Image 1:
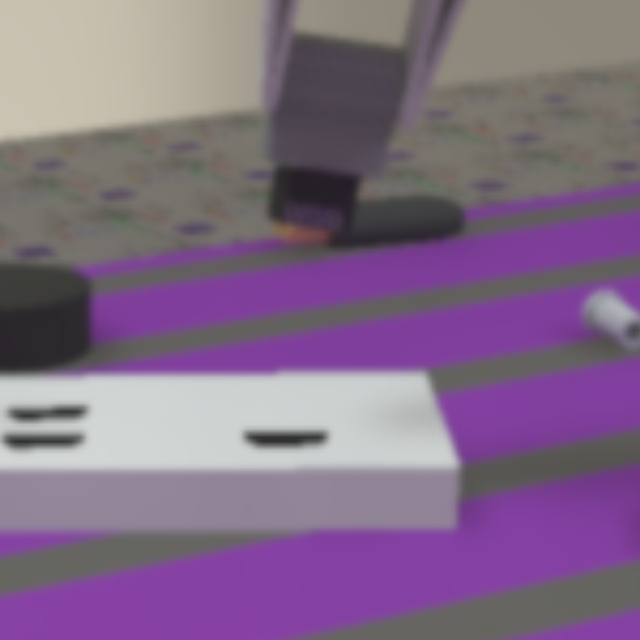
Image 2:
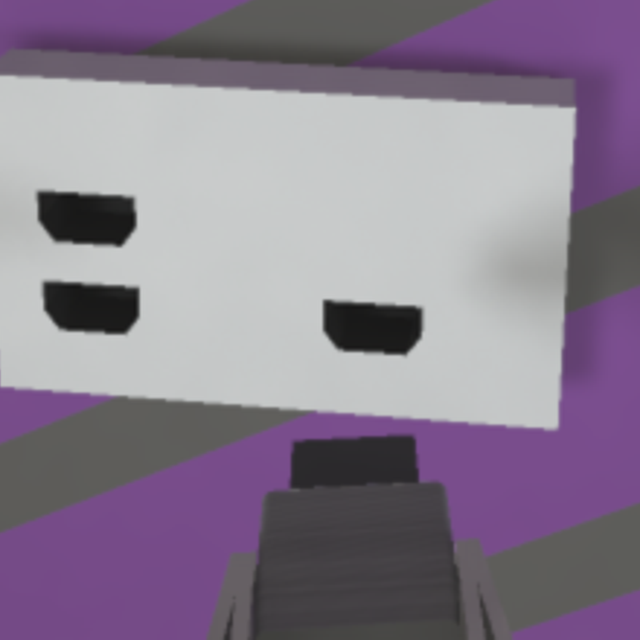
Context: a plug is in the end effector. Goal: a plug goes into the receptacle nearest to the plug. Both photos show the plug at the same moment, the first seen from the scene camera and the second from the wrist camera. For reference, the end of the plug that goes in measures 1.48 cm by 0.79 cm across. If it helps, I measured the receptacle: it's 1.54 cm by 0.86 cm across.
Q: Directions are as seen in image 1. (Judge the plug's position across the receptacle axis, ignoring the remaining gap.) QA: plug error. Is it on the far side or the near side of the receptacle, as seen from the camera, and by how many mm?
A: Far side, 5.1 mm
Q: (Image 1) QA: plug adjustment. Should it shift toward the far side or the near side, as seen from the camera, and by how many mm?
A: Near side, 5.1 mm
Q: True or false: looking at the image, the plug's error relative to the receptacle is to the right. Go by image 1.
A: True
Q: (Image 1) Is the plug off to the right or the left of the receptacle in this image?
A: The right
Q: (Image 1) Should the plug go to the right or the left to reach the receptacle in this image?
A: The left
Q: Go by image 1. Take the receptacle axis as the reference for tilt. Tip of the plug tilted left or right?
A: Left
